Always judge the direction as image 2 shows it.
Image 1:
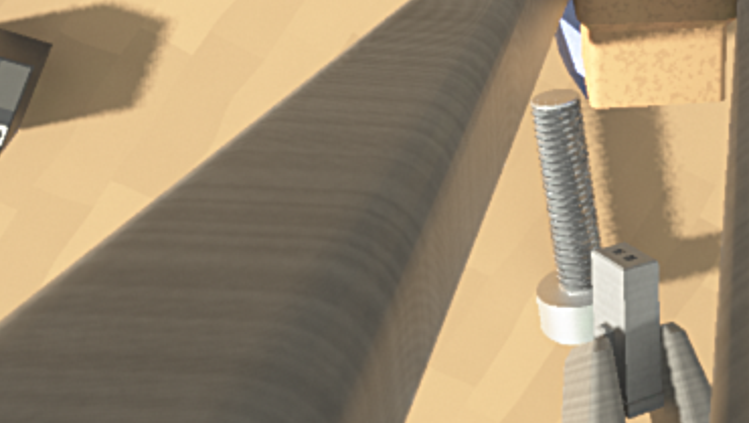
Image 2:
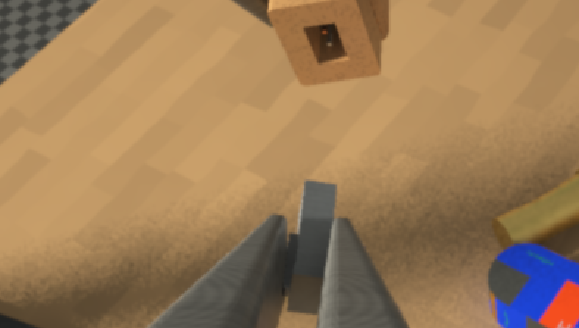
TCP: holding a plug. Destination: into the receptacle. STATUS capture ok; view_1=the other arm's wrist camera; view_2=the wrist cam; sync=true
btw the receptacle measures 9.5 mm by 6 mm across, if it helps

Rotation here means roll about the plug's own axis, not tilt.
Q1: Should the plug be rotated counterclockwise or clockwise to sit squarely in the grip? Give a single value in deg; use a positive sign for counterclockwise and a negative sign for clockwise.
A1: 8
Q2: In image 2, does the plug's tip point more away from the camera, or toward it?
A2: Away
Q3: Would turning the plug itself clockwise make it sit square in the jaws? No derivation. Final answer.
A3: No
